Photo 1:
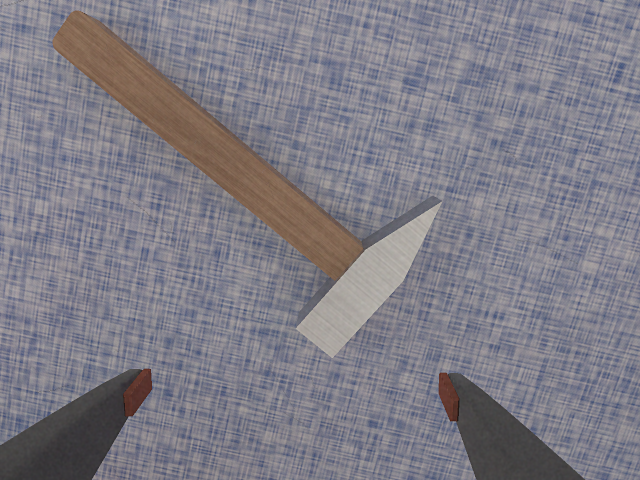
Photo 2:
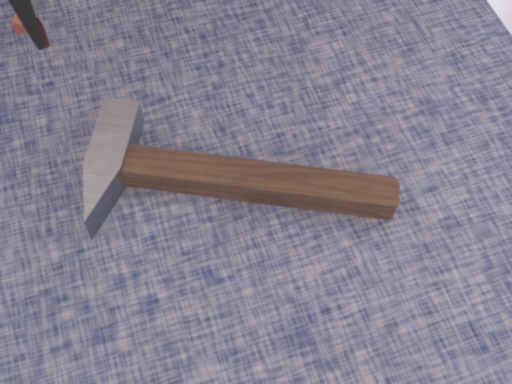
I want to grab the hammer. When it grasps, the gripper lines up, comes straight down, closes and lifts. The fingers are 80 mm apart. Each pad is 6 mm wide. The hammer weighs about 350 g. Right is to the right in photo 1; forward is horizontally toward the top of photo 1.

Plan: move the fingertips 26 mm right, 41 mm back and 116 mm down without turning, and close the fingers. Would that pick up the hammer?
No

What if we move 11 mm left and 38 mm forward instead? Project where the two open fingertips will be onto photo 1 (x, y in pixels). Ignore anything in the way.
[102, 247] and [402, 250]

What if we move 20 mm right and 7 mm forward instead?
[223, 354] and [514, 358]

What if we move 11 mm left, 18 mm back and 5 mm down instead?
[124, 425] and [393, 429]
